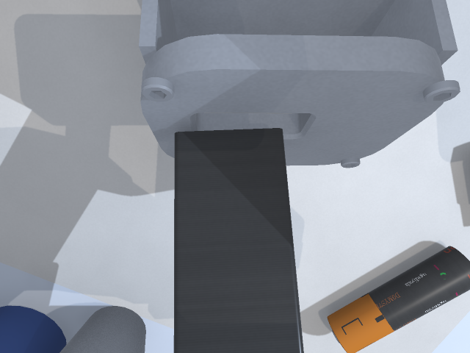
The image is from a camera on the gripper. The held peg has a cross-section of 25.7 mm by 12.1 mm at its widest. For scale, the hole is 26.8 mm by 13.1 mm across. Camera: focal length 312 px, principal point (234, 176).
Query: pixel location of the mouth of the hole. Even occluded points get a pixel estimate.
(251, 127)
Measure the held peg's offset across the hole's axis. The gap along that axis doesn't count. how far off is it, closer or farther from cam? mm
farther, 3.3 mm
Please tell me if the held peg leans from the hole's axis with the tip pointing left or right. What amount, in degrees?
2° left
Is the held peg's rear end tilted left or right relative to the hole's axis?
Right
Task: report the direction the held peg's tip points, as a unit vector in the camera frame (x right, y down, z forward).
[-0.05, -0.96, 0.26]
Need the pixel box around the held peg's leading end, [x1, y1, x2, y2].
[173, 127, 283, 149]
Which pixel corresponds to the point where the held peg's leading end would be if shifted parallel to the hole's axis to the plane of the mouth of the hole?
(228, 133)
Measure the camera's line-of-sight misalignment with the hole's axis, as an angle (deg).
66
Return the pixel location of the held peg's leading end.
(228, 139)
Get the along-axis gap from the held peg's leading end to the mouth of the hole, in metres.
0.0017
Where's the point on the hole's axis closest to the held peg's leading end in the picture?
(251, 133)
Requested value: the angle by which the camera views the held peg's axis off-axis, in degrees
68
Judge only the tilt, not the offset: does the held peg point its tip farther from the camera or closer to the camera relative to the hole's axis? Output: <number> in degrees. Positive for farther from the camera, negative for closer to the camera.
0
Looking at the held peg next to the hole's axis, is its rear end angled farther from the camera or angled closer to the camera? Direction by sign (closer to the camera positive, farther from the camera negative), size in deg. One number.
0
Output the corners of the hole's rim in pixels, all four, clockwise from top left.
(193, 114), (313, 115), (299, 137), (198, 137)
